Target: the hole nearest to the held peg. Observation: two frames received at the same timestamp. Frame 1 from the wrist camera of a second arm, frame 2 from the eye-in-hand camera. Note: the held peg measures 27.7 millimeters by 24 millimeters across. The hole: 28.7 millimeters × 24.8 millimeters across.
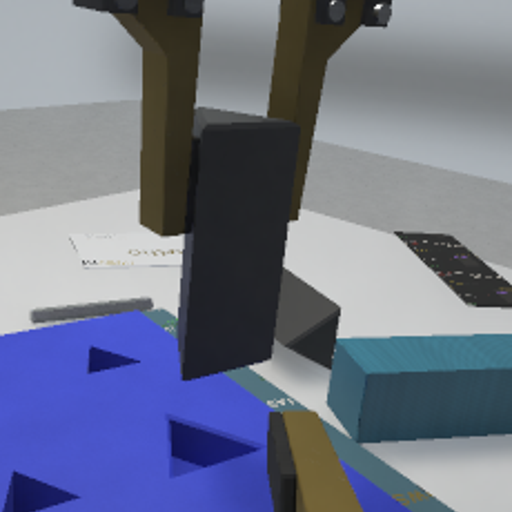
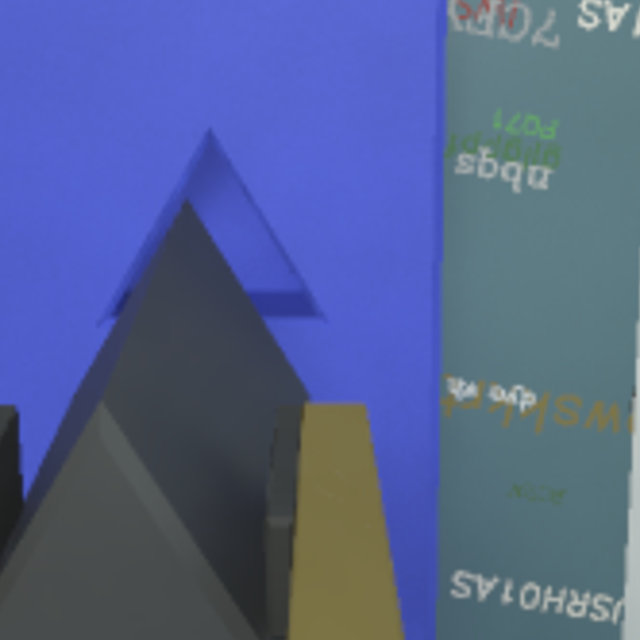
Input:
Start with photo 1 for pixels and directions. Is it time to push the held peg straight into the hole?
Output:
Yes. It's lined up and straight, so push it straight in.
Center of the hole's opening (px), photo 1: (202, 444)
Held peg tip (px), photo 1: (209, 360)
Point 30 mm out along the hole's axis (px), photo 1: (211, 344)
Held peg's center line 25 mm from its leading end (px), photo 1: (218, 269)
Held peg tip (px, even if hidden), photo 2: (191, 326)
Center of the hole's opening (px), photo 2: (212, 262)
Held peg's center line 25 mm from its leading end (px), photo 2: (165, 410)
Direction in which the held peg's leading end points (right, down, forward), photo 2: [0.00, -0.24, 0.97]
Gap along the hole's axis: 25 mm
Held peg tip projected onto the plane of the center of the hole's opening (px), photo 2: (210, 262)
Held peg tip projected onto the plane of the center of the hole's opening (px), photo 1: (201, 445)
